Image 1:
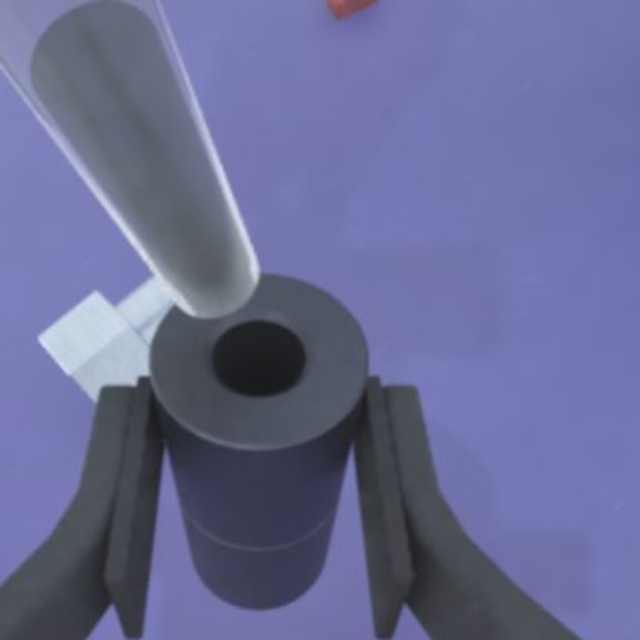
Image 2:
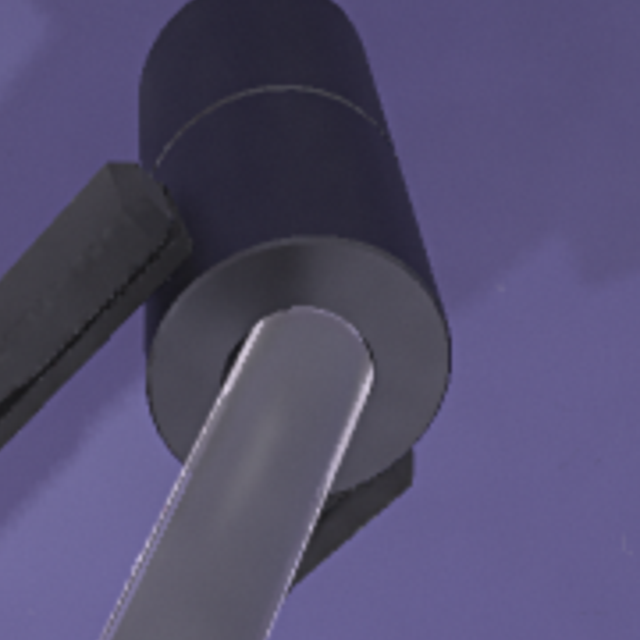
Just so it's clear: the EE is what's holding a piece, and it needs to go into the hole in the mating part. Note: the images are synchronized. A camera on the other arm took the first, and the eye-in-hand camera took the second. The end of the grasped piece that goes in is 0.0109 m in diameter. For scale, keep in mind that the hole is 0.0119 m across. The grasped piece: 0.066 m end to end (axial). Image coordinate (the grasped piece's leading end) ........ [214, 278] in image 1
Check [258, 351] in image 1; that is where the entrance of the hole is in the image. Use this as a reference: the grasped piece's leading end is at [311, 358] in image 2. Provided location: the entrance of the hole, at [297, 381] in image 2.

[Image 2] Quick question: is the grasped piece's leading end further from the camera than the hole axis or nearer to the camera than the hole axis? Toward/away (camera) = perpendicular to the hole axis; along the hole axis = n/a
nearer
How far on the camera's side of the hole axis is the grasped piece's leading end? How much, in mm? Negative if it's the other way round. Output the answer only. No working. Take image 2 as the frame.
7.0
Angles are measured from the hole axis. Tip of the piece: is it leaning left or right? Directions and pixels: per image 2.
Right.
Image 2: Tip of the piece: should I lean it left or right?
Left.
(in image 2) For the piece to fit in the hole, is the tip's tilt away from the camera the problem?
No
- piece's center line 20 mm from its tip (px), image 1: [165, 188]
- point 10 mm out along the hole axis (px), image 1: [258, 297]
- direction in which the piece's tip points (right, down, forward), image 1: [0.16, 0.23, 0.96]
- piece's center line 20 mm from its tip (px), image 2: [238, 519]
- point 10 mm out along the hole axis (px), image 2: [308, 445]
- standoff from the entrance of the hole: 7.9 mm
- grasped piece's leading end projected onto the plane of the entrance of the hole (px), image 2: [302, 309]
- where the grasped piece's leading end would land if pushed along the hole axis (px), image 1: [218, 321]
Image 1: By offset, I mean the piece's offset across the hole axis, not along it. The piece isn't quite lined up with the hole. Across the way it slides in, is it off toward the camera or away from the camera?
away
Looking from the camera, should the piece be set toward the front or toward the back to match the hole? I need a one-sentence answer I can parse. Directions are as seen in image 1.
It should be set toward the front.
